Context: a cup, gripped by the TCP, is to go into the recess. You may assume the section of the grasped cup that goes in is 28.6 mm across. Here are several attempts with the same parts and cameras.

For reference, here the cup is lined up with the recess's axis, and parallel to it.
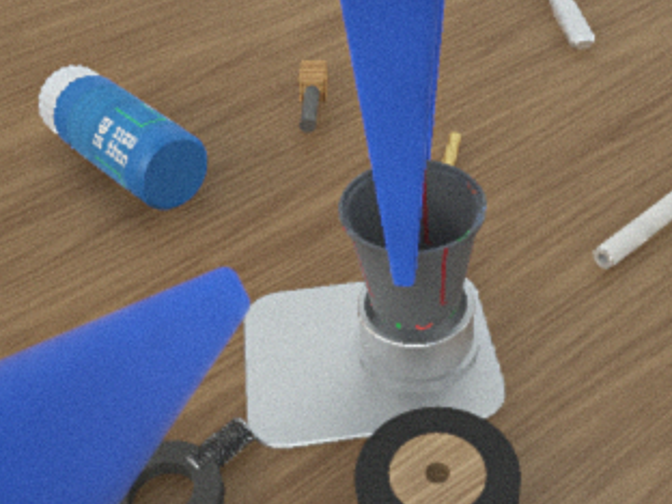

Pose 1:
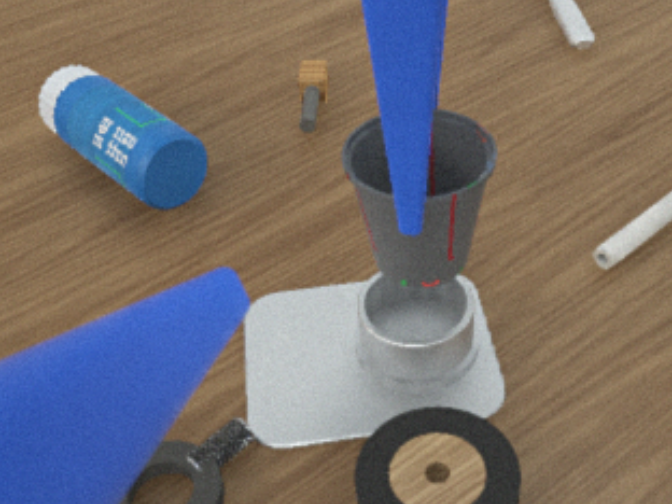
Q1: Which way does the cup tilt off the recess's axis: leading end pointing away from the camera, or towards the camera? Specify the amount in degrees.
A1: 0°
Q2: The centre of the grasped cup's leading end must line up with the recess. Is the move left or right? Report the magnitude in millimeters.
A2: 2.2 mm left
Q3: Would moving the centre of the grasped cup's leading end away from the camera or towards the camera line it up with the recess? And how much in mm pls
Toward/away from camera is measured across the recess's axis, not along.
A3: 0.8 mm towards
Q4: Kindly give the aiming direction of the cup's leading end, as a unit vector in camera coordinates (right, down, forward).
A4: [0.03, 0.69, 0.73]

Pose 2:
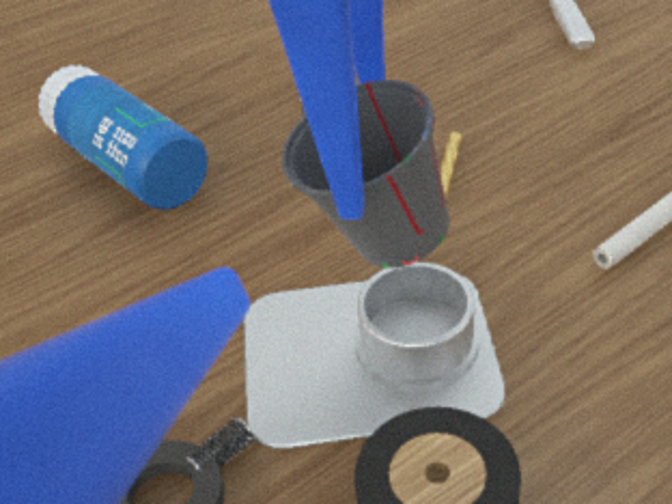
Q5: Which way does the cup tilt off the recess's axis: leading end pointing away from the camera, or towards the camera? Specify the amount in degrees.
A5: 4° away
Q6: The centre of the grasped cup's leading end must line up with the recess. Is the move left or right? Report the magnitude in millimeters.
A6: 2.9 mm right
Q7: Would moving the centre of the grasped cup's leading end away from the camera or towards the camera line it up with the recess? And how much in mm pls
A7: 0.4 mm away
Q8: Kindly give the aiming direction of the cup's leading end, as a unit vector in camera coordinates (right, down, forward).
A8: [0.33, 0.58, 0.74]

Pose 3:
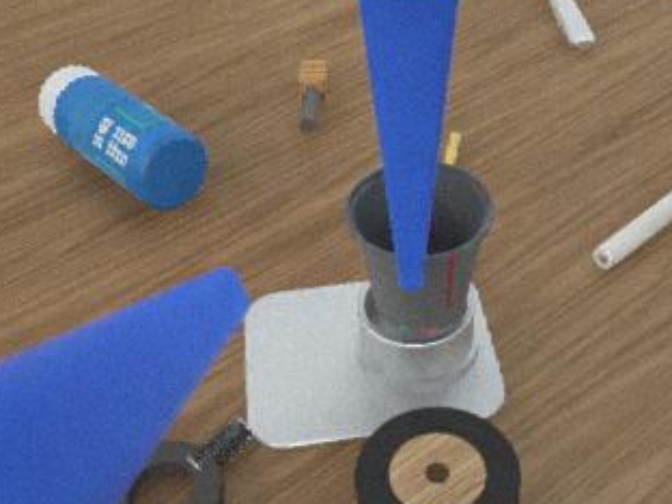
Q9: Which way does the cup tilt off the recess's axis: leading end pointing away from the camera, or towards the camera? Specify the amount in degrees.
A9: 1° away
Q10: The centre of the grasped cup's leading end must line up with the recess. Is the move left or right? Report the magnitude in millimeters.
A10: 1.6 mm left
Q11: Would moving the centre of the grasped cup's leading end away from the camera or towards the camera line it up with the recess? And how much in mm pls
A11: 1.7 mm away
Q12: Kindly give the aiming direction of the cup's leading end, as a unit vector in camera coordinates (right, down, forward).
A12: [0.03, 0.67, 0.74]
